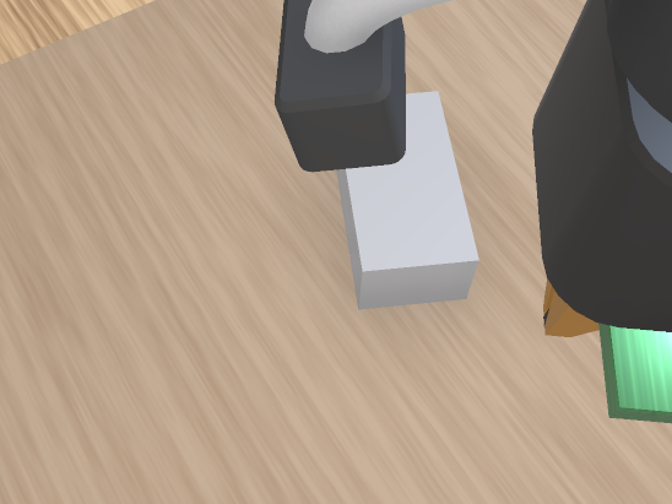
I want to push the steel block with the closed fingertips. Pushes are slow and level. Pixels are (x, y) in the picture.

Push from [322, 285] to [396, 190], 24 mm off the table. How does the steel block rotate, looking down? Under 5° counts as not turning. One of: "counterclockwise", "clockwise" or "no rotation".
counterclockwise
